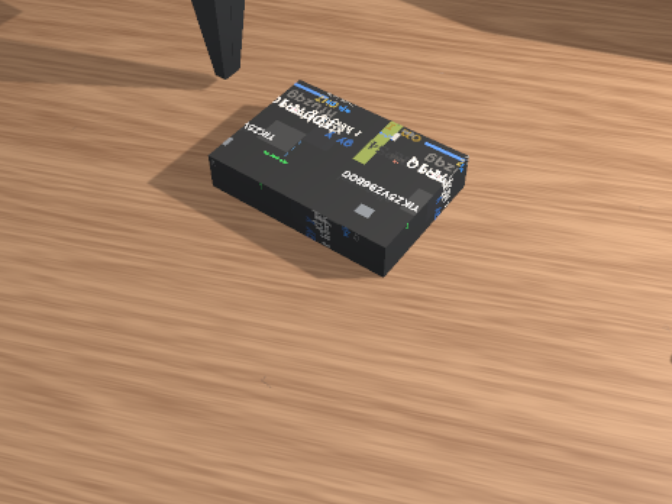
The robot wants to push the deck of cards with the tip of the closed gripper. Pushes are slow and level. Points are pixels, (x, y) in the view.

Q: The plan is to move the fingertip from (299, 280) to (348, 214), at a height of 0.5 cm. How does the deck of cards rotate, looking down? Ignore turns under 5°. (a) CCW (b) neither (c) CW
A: a
